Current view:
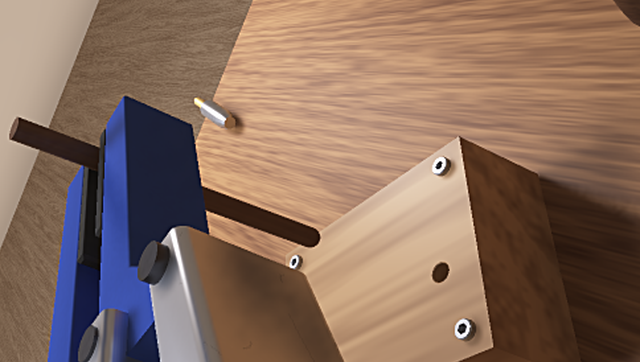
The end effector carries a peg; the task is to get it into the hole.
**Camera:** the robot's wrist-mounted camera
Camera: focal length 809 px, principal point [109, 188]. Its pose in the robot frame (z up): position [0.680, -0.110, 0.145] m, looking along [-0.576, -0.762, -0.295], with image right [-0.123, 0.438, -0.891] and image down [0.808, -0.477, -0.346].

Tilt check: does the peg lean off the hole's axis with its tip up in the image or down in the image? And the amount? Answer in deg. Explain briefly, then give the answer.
Tip at [317, 240]
50 mm back along its center line: [88, 155]
If it were straight, that would be at [85, 147]
The difference has a component of 6.6 px down in the image
At about 5.75 px/mm, that's 6.6 / 5.75 = 1.1 mm
Its tail end leans asin(1.1 / 50) = 1° that way, so its tip points up in the image
Answer: Up, 1°

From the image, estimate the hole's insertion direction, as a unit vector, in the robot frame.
[0.00, 0.00, -1.00]

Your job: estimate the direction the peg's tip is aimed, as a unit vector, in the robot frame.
[-0.06, -0.03, -1.00]

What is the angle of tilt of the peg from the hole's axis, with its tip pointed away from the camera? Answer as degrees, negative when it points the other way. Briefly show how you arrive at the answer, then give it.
If it were straight, the peg would be seen about 58° from end-on
It's seen about 55° from end-on
Its tail end leans 58 - 55 = 3° toward the camera, so its tip points away from the camera
Answer: 3

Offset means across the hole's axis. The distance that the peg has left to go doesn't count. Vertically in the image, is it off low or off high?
Low

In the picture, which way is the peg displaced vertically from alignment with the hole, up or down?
Down

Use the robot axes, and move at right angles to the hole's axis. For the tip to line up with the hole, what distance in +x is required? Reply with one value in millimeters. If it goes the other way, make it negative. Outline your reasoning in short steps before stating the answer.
Move down in the image ≈ -3.3 mm, along [0.77, -0.64, 0.00]
Move away from the camera ≈ 6.8 mm, along [-0.64, -0.77, 0.00]
x: -3.3 × 0.77 + 6.8 × -0.64 = -6.9 mm
Answer: -6.9

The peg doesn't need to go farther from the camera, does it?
Yes, it does.

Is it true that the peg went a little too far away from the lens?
No

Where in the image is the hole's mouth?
[440, 272]

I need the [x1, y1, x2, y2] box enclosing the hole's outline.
[432, 262, 448, 282]

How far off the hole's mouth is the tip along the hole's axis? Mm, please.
34.9 mm

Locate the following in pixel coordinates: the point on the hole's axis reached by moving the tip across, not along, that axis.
[307, 217]

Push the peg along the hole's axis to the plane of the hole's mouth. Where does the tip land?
[455, 295]
